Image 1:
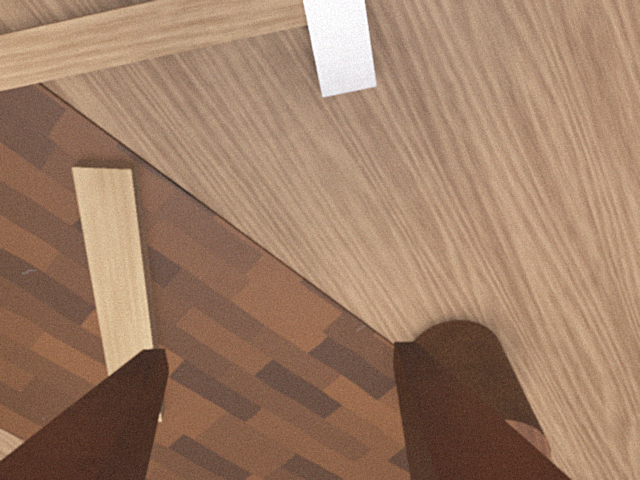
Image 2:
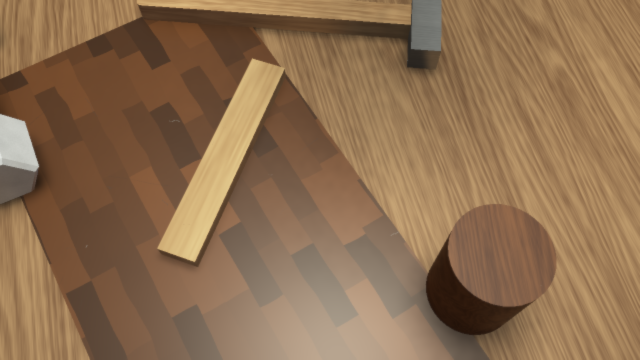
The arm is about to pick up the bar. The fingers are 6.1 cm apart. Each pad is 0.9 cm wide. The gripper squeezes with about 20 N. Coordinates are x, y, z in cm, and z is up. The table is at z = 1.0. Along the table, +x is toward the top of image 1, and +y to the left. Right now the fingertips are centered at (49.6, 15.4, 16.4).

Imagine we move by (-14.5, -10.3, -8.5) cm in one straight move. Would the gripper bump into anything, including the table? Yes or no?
Yes

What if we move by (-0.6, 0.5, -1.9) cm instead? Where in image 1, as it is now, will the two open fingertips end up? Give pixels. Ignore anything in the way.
(168, 331) and (367, 326)

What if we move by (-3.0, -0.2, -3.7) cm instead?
(209, 354) and (380, 349)

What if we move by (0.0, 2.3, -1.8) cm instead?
(103, 320) and (308, 314)

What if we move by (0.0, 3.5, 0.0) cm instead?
(36, 360) and (263, 354)

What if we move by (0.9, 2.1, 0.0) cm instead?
(81, 334) and (315, 327)

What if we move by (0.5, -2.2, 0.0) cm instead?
(249, 344) and (478, 337)

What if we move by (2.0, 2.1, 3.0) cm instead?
(14, 381) and (315, 373)

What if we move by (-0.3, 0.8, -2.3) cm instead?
(158, 316) and (356, 311)
